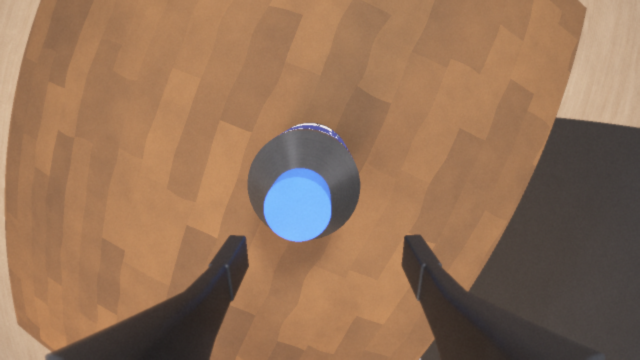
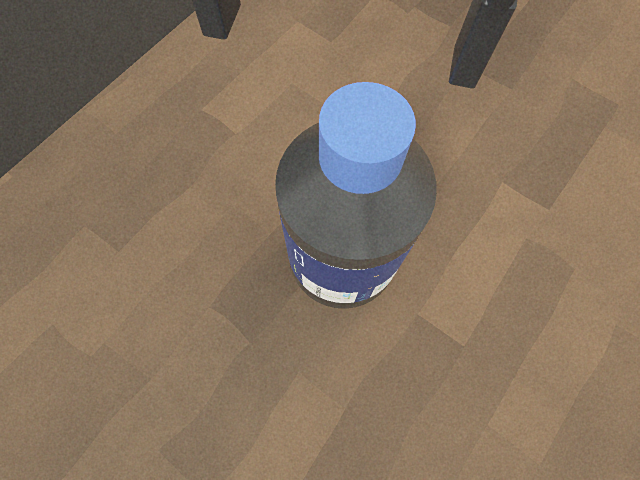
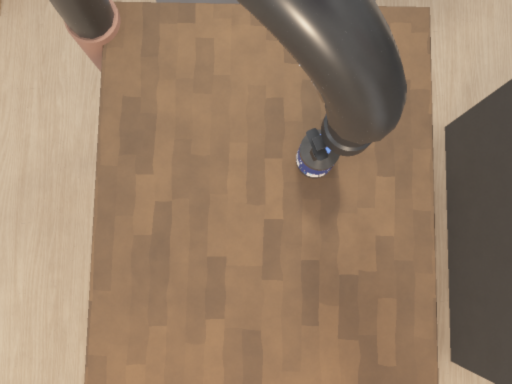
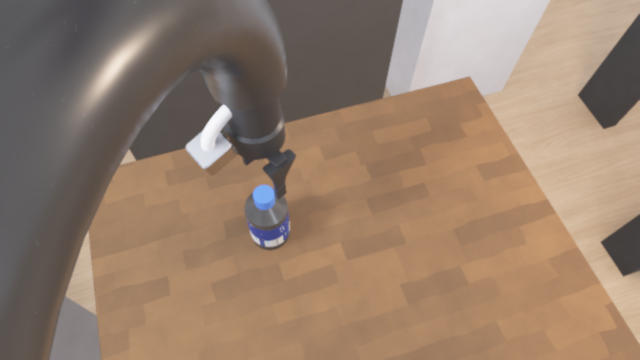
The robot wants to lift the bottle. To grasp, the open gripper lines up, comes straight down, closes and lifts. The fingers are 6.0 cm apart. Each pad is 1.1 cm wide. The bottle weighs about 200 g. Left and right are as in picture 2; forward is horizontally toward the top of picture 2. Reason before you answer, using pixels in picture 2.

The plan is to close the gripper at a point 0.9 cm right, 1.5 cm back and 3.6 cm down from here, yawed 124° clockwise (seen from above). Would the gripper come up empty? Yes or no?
Open fingertips: (296, 216) and (424, 111)
Their height above the table: 10.5 cm
Way in: clear.
The fingers overlap it by 2.1 cm from their tips.
Width at the pads: 2.8 cm
Once gripped, the pads press on it about 20° from head-on.
Weight: about 200 g
Center of mass: (349, 220), 0.1 cm horizontally from the middle of where it's gripped
The pads can hold that.
Answer: No
